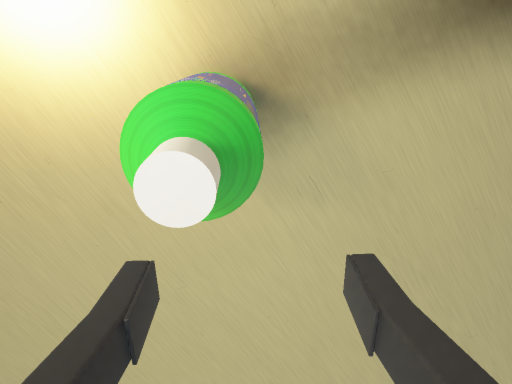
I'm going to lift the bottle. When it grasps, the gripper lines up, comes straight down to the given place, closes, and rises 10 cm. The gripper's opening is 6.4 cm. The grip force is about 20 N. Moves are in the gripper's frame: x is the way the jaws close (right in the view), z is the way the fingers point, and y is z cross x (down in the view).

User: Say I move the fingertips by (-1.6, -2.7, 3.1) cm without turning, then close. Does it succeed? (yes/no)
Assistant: yes

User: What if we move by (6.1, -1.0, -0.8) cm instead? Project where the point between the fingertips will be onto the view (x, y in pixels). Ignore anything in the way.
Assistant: (447, 259)

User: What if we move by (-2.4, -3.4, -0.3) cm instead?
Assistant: (168, 189)
